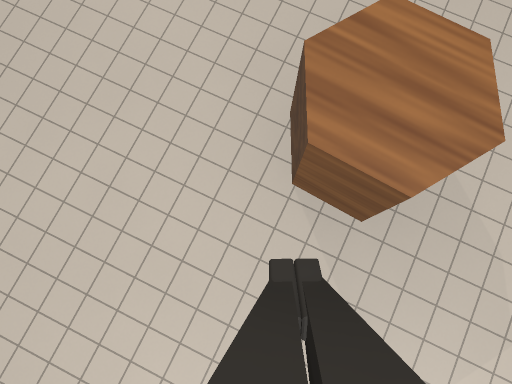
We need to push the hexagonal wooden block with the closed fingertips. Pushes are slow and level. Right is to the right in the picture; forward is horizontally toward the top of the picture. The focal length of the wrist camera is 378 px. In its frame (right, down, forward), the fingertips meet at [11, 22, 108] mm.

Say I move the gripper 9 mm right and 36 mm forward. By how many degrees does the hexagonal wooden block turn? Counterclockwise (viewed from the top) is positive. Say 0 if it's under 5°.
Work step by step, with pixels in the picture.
The push goes from [293, 268] to [319, 147].
In the picture, it goes mostly up.
The center of mass is at [374, 123]. Projected to the push's height, it's at [364, 136].
The push's line passes left of the center of mass.
Pushing up, left of the center of mass, turns it clockwise.
Answer: -16
